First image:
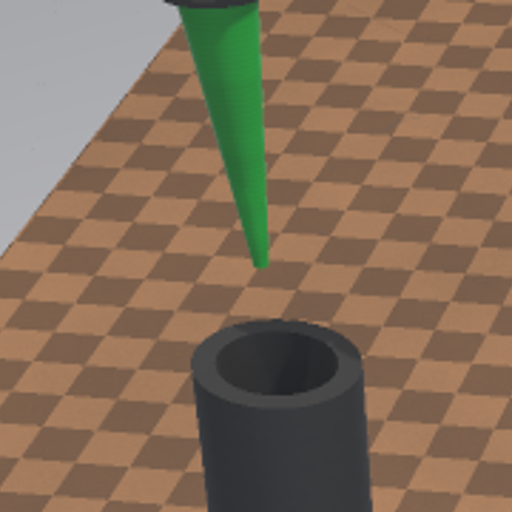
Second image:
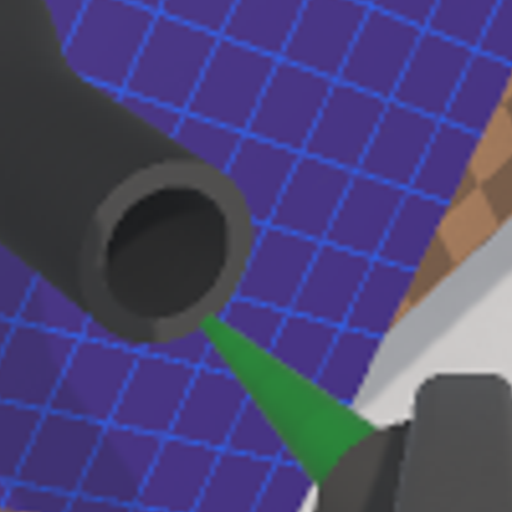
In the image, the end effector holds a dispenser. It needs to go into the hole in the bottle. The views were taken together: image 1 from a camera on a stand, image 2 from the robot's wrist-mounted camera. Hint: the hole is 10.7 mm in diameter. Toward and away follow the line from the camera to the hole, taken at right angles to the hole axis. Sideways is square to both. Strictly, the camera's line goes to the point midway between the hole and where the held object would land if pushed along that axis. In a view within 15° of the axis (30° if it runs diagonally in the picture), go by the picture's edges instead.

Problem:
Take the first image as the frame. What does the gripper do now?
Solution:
Swing the dispenser's rear end 4 deg to the right and 5 deg nearer to the camera, pivoting on its tip. Move the dispenser 2 mm nearer to the camera. Then push it straight in.
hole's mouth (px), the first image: (277, 363)
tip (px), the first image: (261, 265)
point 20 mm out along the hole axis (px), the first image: (258, 153)
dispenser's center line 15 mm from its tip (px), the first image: (233, 96)
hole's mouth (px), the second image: (167, 253)
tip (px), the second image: (208, 323)
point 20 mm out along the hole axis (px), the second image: (301, 352)
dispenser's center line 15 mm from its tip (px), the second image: (311, 423)
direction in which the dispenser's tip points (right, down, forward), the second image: [-0.54, -0.48, 0.70]
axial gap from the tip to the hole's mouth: 8 mm
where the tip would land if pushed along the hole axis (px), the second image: (156, 283)
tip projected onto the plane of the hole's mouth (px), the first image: (269, 348)

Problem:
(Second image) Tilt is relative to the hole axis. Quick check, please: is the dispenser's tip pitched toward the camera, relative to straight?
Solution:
Yes
